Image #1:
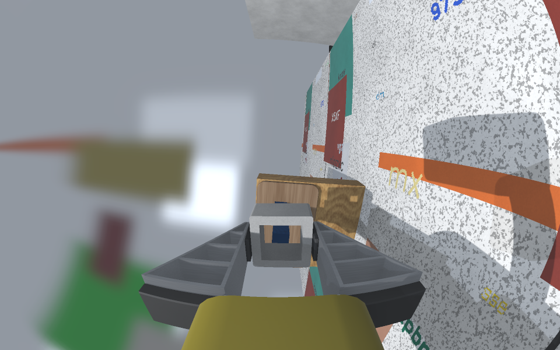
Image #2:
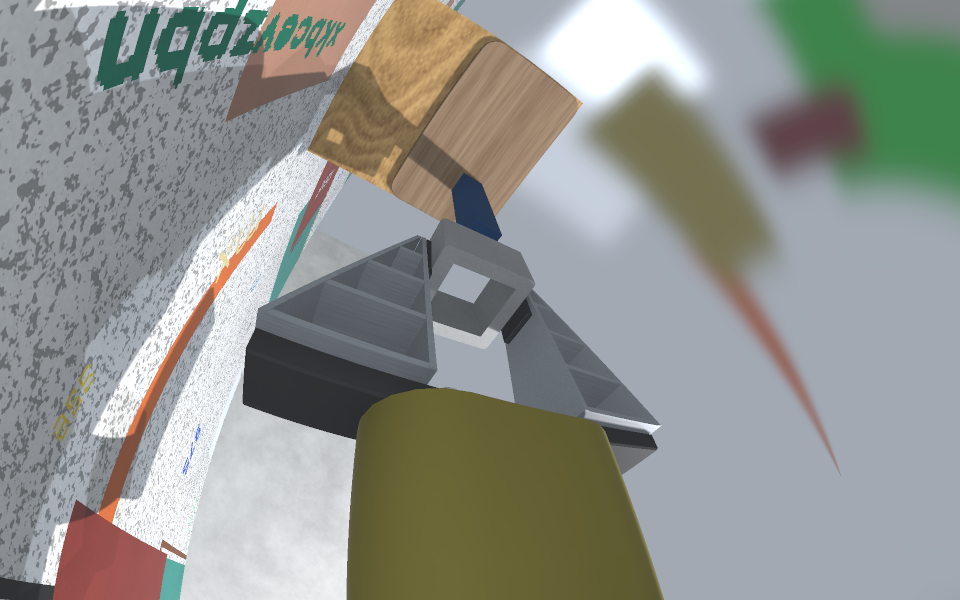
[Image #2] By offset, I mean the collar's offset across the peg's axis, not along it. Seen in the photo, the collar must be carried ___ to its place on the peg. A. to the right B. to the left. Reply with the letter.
A
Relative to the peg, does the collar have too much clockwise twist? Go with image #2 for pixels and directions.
No.
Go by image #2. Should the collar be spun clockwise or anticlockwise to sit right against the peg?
clockwise
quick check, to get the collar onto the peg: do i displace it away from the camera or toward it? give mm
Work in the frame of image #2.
toward the camera, 9.0 mm
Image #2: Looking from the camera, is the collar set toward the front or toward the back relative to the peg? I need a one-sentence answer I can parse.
It is set toward the back.
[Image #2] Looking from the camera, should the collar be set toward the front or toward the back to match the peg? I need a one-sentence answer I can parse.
It should be set toward the front.
